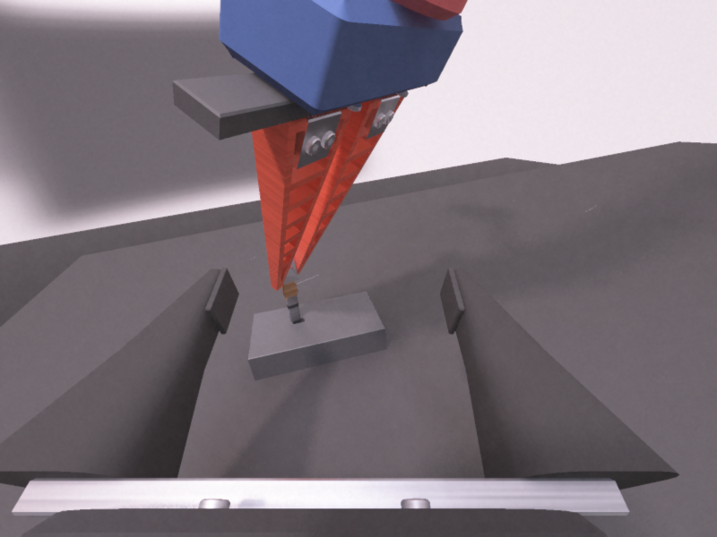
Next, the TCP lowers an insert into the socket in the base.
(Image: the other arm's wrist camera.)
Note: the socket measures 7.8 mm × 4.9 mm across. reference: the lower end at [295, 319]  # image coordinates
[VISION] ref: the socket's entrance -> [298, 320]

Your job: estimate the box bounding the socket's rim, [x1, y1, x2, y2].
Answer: [292, 317, 304, 324]
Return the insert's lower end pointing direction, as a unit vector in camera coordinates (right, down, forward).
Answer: [0.05, 0.89, 0.45]
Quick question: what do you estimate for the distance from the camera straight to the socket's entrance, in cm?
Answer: 20.7 cm
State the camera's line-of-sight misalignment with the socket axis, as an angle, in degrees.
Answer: 55°
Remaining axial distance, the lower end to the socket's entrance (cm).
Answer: 0.03 cm
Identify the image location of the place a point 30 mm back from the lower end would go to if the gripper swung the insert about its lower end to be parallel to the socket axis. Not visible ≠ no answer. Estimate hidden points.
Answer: [286, 280]
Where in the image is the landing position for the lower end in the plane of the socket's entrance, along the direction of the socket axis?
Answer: [295, 319]
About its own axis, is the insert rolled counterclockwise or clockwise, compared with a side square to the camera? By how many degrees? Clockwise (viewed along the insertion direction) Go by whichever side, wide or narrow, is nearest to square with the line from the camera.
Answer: Hard to tell from this view: probably between 4° clockwise and 35° counterclockwise. A closer look or another angle would help.
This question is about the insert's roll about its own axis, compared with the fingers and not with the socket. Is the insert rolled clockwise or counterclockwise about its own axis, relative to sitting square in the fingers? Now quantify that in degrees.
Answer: Hard to tell from this view: probably between 55° clockwise and 16° clockwise. I'd look again from closer, or from another side.
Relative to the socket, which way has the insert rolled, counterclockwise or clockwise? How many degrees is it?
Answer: Can't tell exactly from this view: somewhere between 15° clockwise and 24° counterclockwise. A closer look or another angle would help.
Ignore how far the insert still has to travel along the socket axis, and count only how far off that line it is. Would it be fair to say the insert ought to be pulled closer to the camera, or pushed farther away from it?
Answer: pulled
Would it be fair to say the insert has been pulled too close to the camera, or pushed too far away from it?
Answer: pushed
